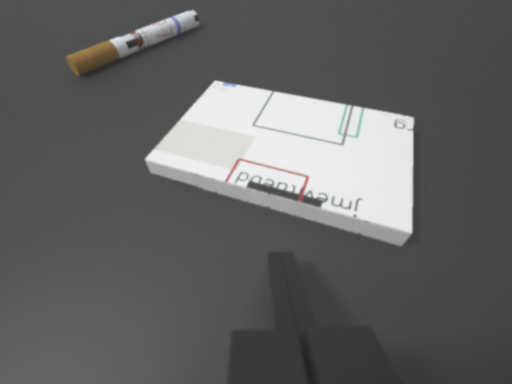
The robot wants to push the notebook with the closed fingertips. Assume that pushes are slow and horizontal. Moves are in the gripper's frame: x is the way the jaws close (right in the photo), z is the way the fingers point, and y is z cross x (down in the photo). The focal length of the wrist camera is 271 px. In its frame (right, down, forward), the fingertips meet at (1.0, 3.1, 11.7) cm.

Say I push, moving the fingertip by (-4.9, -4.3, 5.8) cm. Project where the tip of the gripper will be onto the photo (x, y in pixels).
(187, 153)

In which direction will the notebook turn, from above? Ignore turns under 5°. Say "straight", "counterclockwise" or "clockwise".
clockwise

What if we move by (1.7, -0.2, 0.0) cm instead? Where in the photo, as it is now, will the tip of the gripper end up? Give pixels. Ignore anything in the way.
(318, 259)
